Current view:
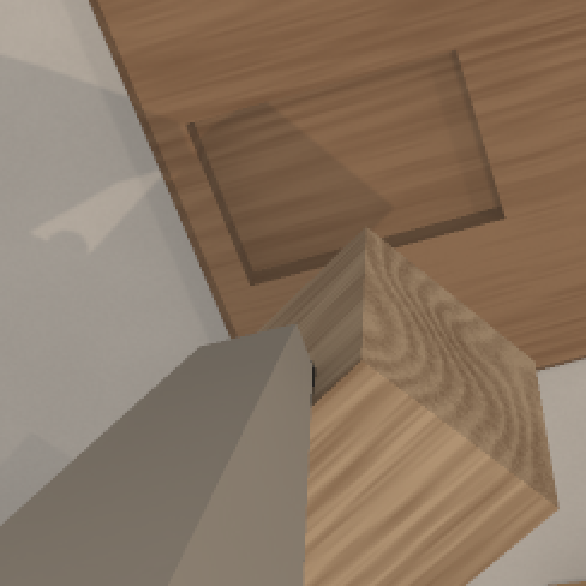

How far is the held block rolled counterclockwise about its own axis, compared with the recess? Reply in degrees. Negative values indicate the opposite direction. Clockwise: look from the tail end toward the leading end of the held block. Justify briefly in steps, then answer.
Across its leading end, its midline runs from [248, 340] to [417, 463]
Matched to the recess, that would run from [299, 312] to [369, 488]
So it's rolled about 31° counterclockwise
Answer: 31
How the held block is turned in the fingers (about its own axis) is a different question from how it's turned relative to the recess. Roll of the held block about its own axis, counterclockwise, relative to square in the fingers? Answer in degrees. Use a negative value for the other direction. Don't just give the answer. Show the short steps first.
Across its leading end, its midline runs from [248, 340] to [417, 463]
Square in the fingers, that would run from [299, 312] to [369, 488]
So it's rolled about 31° counterclockwise
Answer: 31
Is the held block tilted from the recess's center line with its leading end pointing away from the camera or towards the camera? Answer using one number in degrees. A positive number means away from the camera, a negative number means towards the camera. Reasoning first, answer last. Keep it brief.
If it were straight, the held block would be seen about 34° from end-on
It's seen about 35° from end-on
Its tail end leans 35 - 34 = 1° away from the camera, so its leading end points towards the camera
Answer: -1
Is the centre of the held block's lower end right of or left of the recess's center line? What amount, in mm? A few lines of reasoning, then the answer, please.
Leading end at [335, 403], recess at [349, 172]
Gap along the axis ≈ 59.0 mm
Pushed straight in, it lands at [353, 188]
Its miss has a component of 5.2 px right
Scale that way ≈ 6.62 px/mm
Offset = 5.2 / 6.62 = 0.8 mm
Answer: right, 0.8 mm
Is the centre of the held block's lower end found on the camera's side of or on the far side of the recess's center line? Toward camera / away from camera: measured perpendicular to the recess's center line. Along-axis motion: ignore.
far side
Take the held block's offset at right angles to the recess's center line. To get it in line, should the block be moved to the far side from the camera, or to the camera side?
To the camera side, 2.5 mm.
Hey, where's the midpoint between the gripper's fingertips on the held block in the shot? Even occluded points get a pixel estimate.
[328, 519]
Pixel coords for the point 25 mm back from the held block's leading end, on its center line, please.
[326, 550]
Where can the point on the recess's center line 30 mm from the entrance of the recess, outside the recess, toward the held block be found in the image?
[341, 265]
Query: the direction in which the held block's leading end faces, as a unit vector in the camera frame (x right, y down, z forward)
[-0.06, -0.49, 0.87]
